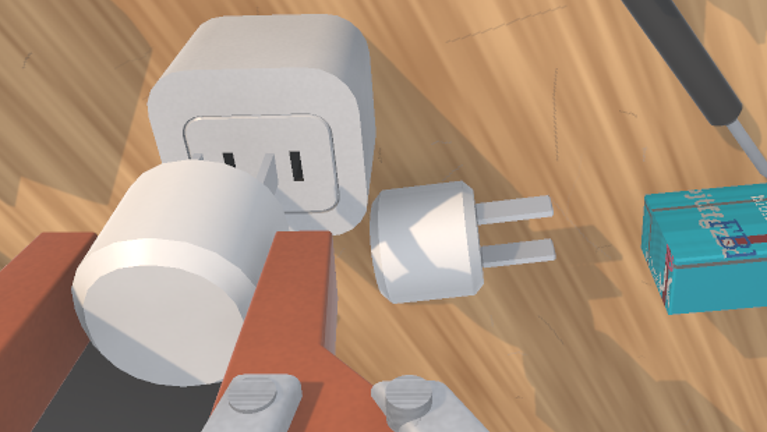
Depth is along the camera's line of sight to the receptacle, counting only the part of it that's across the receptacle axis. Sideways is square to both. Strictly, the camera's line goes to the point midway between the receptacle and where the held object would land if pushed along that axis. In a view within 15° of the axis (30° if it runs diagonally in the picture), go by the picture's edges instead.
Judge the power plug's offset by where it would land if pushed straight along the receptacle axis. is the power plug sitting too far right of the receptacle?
no

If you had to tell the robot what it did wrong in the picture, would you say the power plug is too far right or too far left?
I'd say it's too far left.

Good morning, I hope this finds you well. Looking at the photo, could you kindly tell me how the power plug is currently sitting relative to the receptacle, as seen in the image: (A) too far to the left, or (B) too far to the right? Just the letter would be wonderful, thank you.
A

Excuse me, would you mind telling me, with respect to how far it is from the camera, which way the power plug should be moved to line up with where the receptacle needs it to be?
Farther from the camera

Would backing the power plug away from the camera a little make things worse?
No
